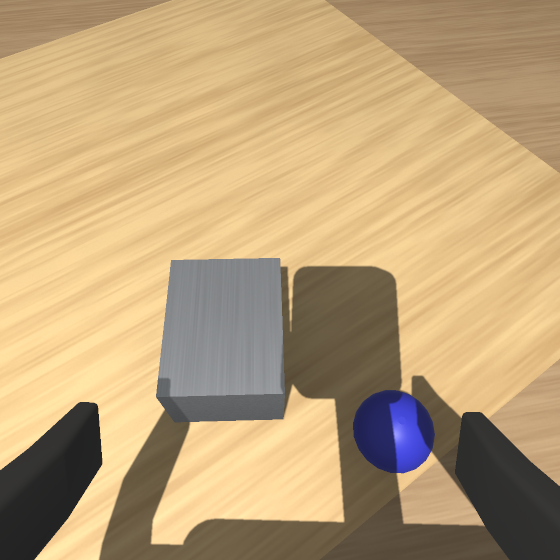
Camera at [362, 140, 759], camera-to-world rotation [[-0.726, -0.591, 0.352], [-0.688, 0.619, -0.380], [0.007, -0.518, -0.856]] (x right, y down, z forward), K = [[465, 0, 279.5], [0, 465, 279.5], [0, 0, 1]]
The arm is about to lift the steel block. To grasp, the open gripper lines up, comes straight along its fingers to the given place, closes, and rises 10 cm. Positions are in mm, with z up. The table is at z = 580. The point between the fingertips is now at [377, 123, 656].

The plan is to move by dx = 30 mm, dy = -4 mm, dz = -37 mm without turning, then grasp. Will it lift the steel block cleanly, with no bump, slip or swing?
No

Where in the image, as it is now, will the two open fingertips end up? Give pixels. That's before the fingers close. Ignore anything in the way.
[93, 385] and [342, 391]

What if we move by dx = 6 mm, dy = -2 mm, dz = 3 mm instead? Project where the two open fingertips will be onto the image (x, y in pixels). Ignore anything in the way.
[86, 403] and [443, 412]

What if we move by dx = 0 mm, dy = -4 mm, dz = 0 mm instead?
[115, 421] and [468, 430]
